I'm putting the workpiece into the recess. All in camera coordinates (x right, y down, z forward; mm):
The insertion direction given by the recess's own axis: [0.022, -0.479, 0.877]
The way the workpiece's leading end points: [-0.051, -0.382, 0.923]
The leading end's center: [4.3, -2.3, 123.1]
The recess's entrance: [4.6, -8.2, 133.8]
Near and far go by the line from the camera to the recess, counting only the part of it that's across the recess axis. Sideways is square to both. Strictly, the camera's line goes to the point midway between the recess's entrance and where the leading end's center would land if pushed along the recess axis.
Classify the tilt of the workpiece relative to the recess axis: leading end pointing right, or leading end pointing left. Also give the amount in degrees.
Left, 4°
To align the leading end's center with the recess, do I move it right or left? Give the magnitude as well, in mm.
0 mm
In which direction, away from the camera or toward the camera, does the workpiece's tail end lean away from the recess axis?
Toward
